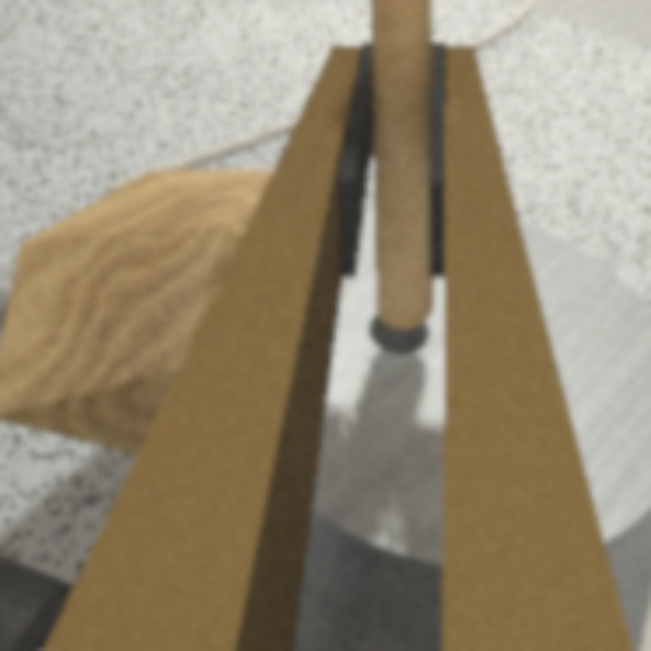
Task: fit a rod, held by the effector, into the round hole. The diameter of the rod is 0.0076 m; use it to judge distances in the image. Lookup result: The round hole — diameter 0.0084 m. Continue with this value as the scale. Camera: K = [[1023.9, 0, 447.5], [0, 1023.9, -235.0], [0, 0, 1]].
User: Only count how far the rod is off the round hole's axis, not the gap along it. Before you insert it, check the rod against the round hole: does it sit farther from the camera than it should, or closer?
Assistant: Closer
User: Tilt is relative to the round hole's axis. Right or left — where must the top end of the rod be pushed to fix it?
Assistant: It must be pushed to the right.
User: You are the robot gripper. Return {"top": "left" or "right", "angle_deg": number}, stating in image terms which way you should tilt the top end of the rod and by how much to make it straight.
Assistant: {"top": "right", "angle_deg": 7}
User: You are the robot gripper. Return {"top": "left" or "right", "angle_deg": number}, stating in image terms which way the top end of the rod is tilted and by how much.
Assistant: {"top": "left", "angle_deg": 7}
